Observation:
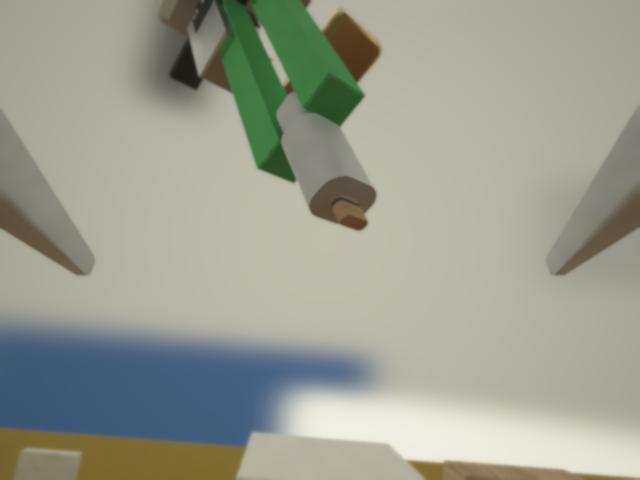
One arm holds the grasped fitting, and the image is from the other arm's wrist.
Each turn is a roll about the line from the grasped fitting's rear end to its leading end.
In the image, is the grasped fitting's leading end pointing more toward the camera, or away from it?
Toward
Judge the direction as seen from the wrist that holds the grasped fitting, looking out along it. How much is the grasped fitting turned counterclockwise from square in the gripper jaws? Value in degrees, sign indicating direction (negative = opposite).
-0.1
